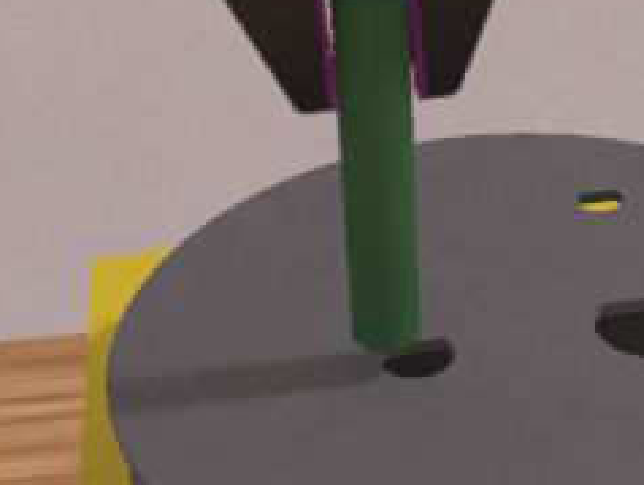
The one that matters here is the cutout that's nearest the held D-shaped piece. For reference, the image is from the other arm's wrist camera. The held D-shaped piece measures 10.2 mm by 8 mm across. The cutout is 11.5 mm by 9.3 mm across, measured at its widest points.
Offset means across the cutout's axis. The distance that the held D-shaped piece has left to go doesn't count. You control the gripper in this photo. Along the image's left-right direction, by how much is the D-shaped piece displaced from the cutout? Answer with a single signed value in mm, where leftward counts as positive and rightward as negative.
+4 mm

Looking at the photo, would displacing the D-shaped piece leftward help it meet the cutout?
No

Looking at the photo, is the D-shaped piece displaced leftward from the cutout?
Yes

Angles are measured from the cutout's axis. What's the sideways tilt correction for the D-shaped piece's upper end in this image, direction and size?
Left, 2.9°

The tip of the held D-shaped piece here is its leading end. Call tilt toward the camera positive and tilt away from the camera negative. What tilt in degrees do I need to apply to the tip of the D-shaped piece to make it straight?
-3.7°
